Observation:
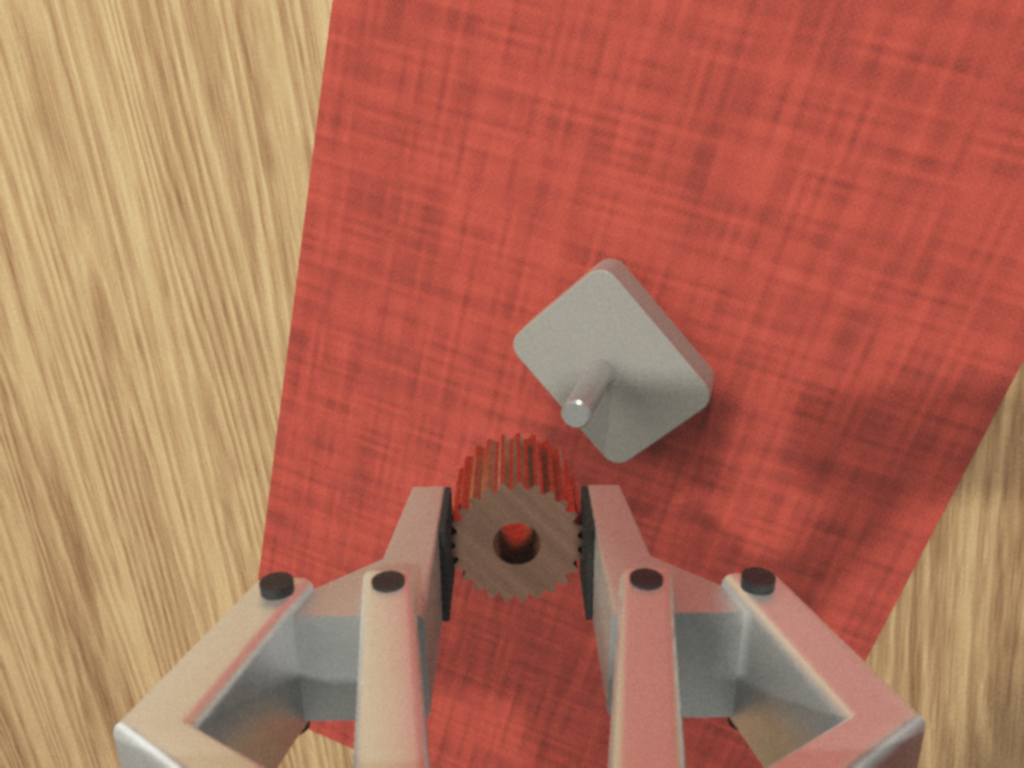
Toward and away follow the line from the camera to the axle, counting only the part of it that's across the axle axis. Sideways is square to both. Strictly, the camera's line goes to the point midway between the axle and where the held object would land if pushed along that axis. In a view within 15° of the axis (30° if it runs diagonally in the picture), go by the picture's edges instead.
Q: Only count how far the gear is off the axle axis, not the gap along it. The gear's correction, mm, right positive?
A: 2.7 mm

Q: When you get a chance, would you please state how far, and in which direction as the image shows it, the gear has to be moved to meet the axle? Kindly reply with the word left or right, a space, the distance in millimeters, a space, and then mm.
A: right 2.7 mm

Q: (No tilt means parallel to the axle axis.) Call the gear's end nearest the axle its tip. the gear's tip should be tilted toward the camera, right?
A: yes

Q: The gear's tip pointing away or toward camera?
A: away

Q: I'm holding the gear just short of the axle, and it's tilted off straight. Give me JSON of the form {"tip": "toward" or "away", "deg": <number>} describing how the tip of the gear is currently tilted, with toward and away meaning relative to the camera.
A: {"tip": "away", "deg": 8.1}

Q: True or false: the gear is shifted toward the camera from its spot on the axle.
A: True

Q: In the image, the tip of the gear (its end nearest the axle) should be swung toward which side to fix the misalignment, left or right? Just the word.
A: right

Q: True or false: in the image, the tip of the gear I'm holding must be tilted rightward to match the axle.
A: True

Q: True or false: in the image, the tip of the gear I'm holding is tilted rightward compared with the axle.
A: False
